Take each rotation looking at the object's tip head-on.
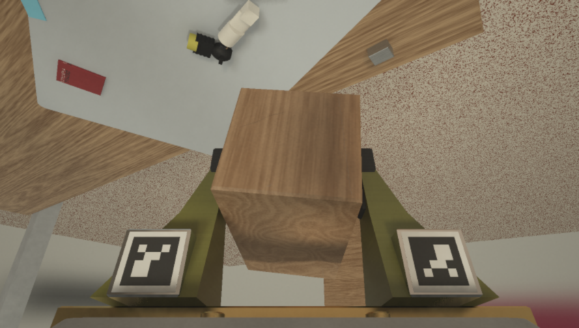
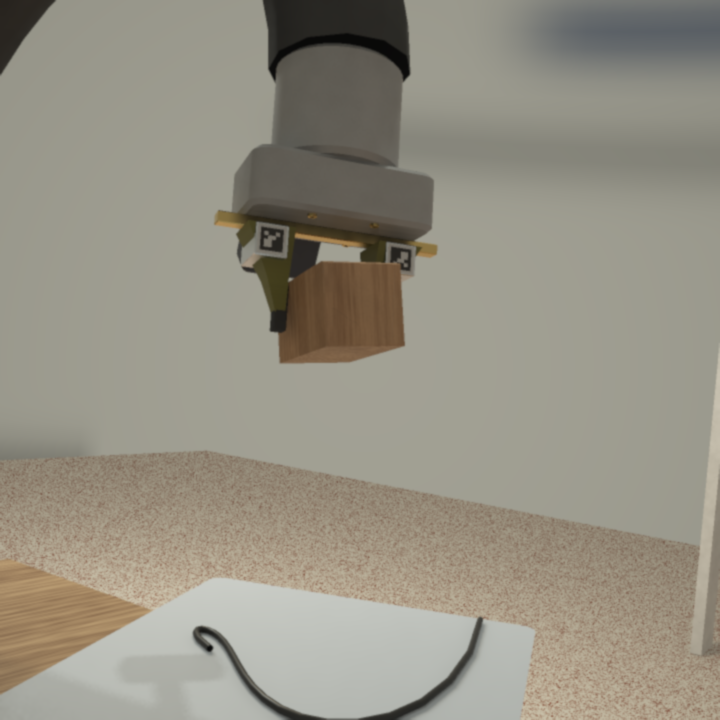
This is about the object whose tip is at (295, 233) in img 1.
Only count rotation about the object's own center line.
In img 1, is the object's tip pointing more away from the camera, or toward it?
away
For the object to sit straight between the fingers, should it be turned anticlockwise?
no
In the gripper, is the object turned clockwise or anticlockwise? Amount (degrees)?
anticlockwise, 7°
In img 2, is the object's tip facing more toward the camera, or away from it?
toward
